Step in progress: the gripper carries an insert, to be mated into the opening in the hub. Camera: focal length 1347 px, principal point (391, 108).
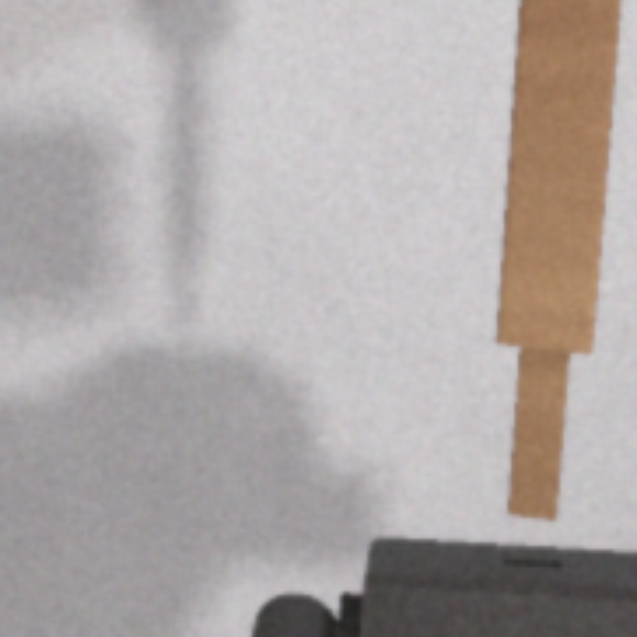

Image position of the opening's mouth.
(531, 562)
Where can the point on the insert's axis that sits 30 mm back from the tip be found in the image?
(560, 146)
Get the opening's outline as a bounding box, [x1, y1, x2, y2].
[502, 557, 561, 567]
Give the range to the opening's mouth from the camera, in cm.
11.1 cm
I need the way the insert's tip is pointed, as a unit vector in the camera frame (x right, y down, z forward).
[-0.05, 0.99, 0.16]
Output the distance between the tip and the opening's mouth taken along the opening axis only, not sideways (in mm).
3 mm
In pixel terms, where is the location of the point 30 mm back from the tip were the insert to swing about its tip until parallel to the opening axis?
(549, 139)
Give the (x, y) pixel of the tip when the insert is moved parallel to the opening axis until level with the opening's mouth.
(530, 550)
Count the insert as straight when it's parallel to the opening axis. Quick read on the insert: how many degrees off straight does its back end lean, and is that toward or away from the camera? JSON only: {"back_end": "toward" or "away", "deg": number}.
{"back_end": "toward", "deg": 11}
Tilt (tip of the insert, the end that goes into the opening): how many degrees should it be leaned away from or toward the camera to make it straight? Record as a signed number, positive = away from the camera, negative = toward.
-11°
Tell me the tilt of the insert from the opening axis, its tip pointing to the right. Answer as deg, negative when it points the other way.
-2
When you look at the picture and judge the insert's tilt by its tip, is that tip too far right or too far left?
The tip is too far left.
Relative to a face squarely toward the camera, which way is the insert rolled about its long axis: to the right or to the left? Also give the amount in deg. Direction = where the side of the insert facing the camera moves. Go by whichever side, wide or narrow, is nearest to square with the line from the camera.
Unclear from this view: somewhere between 11° left and 22° right. A closer look or another angle would help.
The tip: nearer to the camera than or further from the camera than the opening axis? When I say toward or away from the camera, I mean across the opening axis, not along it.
Further
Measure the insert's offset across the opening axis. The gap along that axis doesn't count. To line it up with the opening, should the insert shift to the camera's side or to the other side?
the camera's side
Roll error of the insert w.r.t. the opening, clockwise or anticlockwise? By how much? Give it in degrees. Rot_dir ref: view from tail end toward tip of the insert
Can't tell exactly from this view: probably between 27° clockwise and 6° anticlockwise. A closer look or another angle would help.
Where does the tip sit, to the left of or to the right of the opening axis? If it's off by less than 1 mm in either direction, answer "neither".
neither
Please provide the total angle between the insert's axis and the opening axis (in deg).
11°
